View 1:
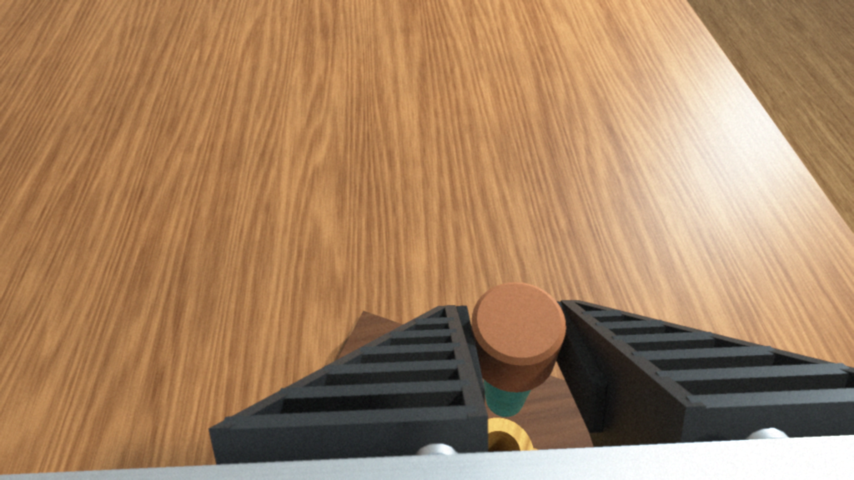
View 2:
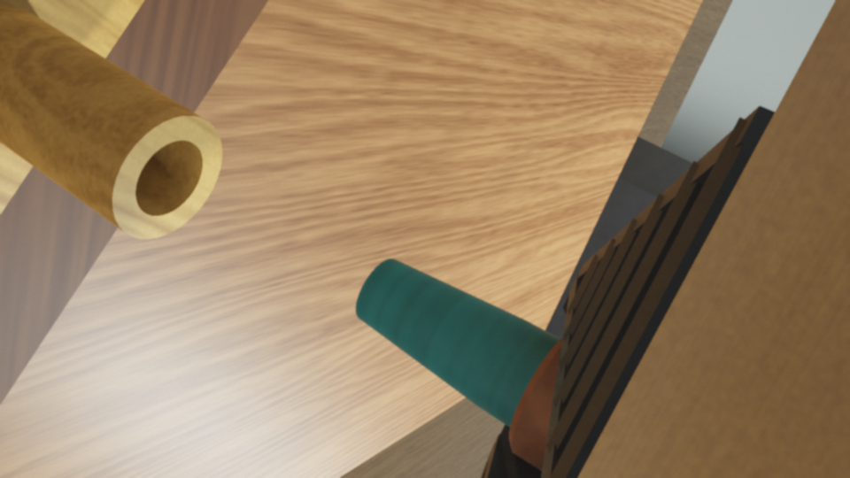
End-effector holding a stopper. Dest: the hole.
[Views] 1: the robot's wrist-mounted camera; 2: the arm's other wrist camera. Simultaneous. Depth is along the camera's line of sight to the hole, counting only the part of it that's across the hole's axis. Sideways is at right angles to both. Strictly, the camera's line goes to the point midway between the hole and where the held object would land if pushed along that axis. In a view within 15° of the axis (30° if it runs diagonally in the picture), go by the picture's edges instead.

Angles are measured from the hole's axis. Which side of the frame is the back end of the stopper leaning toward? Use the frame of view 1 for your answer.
Left
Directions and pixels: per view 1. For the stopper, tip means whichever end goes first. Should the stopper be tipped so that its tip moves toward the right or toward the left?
Its tip should move toward the left.
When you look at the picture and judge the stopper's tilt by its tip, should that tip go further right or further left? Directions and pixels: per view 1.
The tip should go further left.
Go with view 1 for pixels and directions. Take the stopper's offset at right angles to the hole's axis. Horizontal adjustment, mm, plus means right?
3 mm
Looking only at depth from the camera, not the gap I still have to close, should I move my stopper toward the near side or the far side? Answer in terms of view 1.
Toward the near side.
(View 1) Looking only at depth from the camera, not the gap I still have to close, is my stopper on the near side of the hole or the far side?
It's on the far side.
